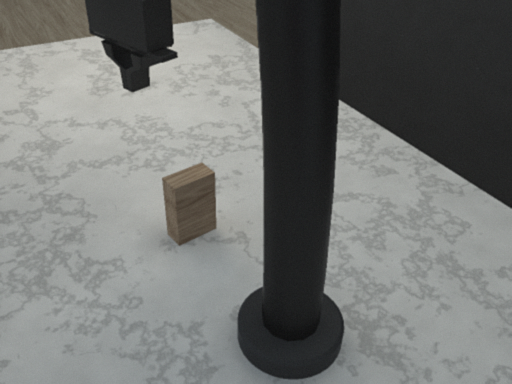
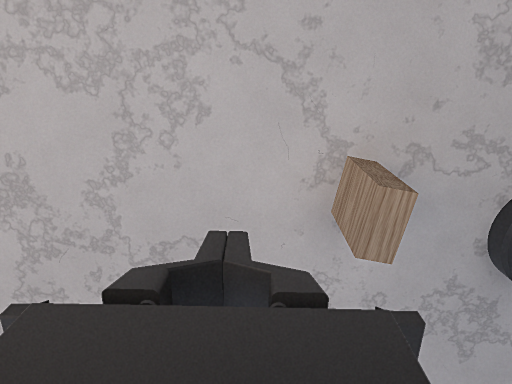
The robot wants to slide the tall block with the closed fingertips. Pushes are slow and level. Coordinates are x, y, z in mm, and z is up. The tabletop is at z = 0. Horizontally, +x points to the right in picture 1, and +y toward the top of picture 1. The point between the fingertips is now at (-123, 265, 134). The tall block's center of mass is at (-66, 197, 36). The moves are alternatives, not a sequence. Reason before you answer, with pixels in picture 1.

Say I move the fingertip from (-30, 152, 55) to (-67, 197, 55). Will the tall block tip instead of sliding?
Center of mass: (190, 204)
Path: (222, 218) to (188, 189)
The push is 55 mm up, and the edge of the base is 12 mm past the center of mass.
Tipping takes table friction over about 0.2, and most tables have more.
Answer: Yes.

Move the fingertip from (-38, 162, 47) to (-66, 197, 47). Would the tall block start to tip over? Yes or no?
Center of mass: (190, 204)
Path: (215, 218) to (189, 196)
The push is 47 mm up, and the edge of the base is 12 mm past the center of mass.
Tipping takes table friction over about 0.3, and most tables have more.
Answer: Yes
